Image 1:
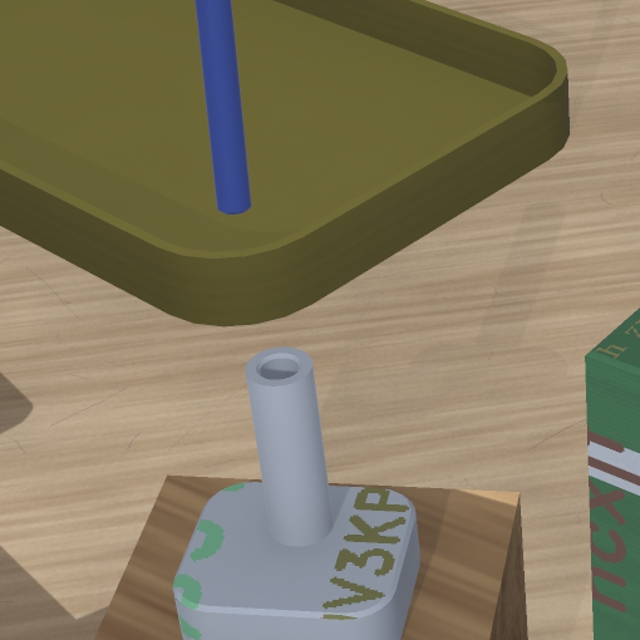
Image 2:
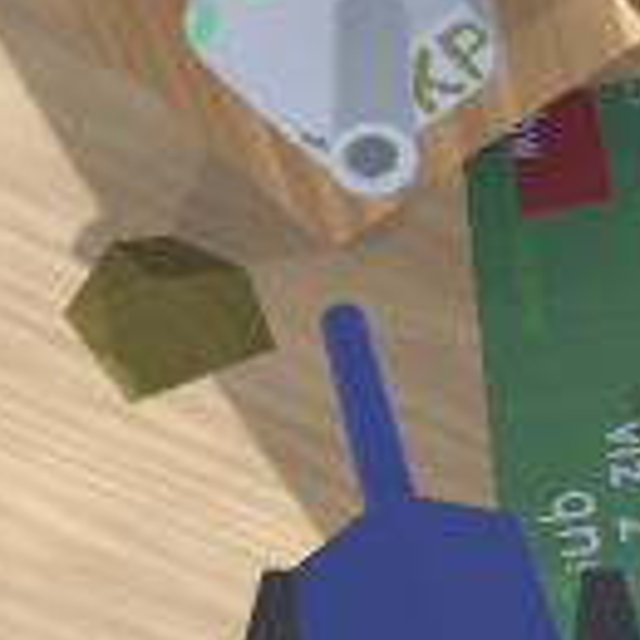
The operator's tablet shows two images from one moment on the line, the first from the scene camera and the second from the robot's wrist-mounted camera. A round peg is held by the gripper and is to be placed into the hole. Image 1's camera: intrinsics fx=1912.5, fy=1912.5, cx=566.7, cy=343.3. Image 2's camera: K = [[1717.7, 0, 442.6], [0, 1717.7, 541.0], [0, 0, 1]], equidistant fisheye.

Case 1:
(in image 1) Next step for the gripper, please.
Tilt the round peg's back end 2 deg to the left and 11 deg toward the viewer, pivoting on its tip. Shift the round peg 2.6 mm to the right and 1.5 mm away from the viewer. Then push it straight in.
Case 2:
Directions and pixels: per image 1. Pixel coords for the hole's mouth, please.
[278, 366]
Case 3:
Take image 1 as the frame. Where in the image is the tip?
[234, 210]
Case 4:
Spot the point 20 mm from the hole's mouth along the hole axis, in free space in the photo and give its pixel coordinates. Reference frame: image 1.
[260, 235]
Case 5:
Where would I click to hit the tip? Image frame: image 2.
[342, 321]
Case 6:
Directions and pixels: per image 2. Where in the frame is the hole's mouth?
[372, 159]
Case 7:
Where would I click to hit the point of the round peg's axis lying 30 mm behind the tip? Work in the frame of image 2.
[399, 535]
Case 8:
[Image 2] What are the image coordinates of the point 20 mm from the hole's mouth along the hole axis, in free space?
[376, 285]
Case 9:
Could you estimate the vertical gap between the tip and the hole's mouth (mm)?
25.0 mm
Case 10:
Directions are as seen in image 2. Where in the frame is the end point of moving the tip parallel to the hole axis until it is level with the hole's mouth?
[341, 159]
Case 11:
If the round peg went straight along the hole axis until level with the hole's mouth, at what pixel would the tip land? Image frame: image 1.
[259, 375]
